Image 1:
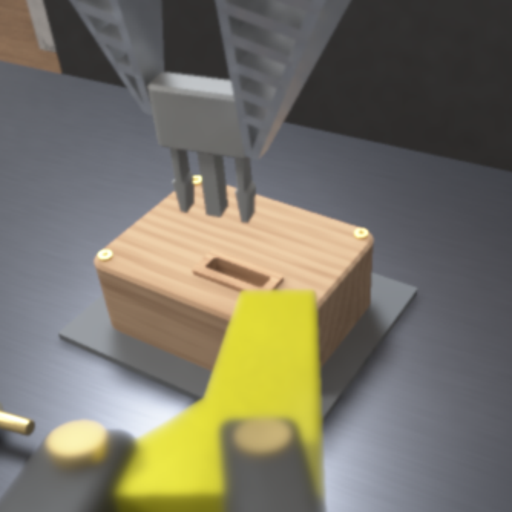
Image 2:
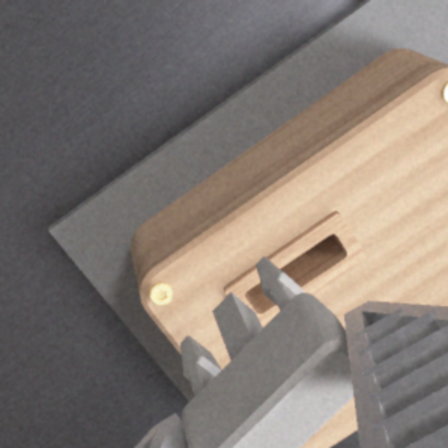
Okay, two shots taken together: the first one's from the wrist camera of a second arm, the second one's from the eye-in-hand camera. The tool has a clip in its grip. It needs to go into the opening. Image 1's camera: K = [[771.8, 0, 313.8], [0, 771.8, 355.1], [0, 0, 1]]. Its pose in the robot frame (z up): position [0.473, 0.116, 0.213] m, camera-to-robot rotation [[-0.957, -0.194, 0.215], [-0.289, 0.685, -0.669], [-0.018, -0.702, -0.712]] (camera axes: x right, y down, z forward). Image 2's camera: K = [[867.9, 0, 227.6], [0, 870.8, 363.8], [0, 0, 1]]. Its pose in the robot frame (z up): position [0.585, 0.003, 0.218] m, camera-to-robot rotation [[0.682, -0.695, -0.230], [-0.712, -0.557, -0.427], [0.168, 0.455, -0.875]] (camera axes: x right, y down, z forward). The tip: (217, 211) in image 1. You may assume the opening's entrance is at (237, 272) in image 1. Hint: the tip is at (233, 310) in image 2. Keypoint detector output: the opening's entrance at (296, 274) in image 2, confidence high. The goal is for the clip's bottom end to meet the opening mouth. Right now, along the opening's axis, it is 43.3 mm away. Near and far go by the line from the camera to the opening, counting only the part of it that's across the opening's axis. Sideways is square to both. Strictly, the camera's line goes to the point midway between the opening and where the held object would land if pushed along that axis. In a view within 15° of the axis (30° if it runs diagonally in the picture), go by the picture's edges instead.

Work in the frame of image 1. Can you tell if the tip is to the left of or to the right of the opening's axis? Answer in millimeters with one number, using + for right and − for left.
-4.1

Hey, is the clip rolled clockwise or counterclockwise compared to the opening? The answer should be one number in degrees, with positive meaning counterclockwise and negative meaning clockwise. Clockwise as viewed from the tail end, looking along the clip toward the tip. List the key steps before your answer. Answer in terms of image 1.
Across its tip, its midline runs from (184, 206) to (251, 217)
Matched to the opening, that would run from (188, 201) to (248, 222)
So it's rolled about 13° counterclockwise
Answer: +13

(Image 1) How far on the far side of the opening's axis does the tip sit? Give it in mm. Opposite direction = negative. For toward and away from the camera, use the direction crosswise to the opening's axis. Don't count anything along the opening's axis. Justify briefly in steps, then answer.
Image 1: tip at (217, 211), opening at (237, 272)
Image 2: tip at (233, 310), opening at (296, 274)
Let g be the gap along the axis, d the offset away from image 1's camera, and s the offset to the right in image 1
s ≈ -4.1 mm
In image 1 it looks 18.1 mm out along the axis: 0.78 g + 0.63 d + 0.01 s = 18.1
In image 2 it looks -12.5 mm across the axis (right is positive): 0.63 d - 0.77 s = -12.5
Solving: g = 43.3 mm, d = -24.9 mm
Answer: -24.9

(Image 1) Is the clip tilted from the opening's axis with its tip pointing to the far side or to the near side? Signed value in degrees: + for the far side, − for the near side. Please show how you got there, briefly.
If it were straight, the clip would be seen about 56° from end-on
It's seen about 56° from end-on
Its tail end leans 56 - 56 = 0°
Answer: 0

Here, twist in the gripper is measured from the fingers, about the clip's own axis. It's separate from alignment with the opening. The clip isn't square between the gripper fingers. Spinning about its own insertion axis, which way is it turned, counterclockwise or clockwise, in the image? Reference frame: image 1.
counterclockwise
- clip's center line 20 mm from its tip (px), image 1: (209, 151)
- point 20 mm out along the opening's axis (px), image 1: (232, 226)
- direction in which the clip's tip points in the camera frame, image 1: [0.02, 0.70, 0.71]
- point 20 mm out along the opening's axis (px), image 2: (319, 309)
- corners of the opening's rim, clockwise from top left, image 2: (242, 293), (334, 231), (349, 255), (259, 316)
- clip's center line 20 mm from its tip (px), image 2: (255, 362)
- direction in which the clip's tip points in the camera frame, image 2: [-0.17, -0.45, 0.87]
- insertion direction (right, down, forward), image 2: [-0.17, -0.45, 0.87]
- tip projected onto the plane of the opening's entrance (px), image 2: (199, 231)
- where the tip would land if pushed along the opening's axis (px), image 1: (231, 319)
